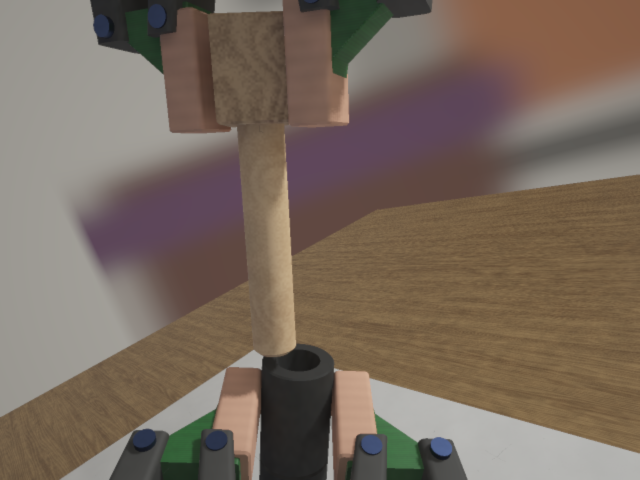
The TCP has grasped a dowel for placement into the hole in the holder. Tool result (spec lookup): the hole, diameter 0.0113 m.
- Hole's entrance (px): [298, 359]
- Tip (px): [275, 349]
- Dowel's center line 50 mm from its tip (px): [261, 141]
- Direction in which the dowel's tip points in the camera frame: [0.04, 0.98, 0.21]
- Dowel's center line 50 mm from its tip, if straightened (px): [281, 141]
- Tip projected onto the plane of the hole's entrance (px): [274, 364]
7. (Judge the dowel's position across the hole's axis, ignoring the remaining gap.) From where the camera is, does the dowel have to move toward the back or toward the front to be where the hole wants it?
back
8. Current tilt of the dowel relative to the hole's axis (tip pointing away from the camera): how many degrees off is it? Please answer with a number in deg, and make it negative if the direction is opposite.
-2
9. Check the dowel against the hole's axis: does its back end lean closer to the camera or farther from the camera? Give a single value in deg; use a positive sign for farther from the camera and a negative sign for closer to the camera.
2
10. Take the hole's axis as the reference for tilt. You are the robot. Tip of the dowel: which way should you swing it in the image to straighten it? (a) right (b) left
b
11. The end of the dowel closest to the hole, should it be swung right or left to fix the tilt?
It should be swung left.
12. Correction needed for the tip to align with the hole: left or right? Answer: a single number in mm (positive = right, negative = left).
5.9
